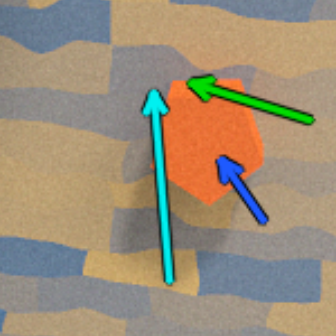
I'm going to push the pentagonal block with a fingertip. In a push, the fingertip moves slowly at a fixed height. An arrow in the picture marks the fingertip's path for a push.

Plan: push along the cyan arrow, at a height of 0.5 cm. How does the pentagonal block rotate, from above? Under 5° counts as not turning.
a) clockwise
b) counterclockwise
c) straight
a
